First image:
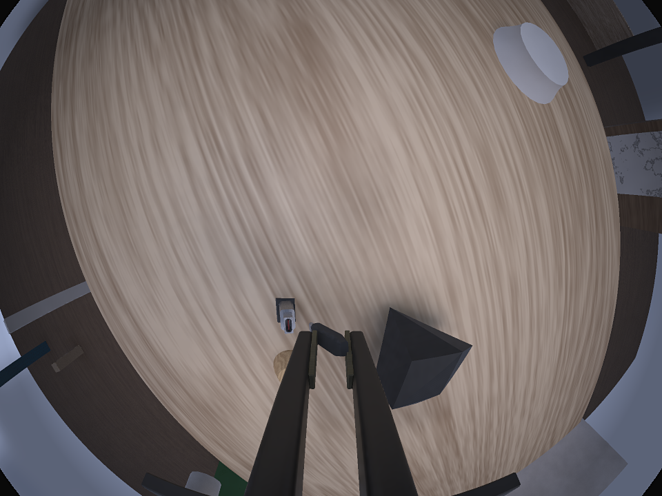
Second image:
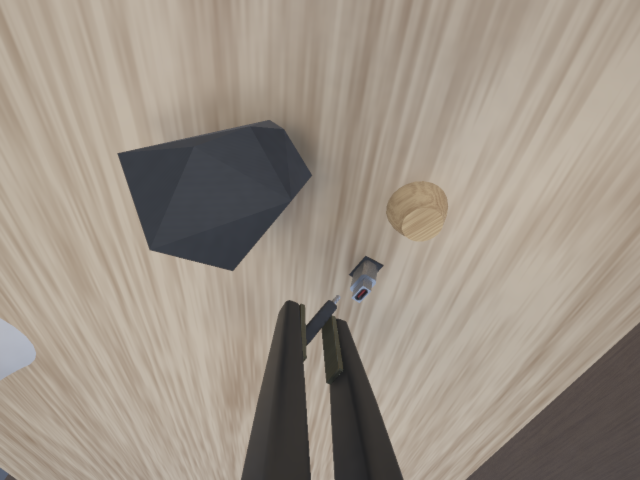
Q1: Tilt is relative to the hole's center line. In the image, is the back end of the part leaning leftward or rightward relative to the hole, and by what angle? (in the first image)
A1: Rightward, 17°
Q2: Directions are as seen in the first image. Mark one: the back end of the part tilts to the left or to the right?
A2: right
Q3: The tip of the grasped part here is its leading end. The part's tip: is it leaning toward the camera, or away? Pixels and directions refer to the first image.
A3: away
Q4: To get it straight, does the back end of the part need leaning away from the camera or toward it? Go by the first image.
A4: Away from the camera
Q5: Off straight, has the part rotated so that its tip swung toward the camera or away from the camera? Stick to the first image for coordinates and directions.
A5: Away from the camera
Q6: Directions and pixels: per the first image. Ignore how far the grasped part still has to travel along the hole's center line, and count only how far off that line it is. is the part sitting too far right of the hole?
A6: yes
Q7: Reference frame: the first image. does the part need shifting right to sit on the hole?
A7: no
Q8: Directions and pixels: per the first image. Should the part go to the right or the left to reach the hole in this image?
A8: The left
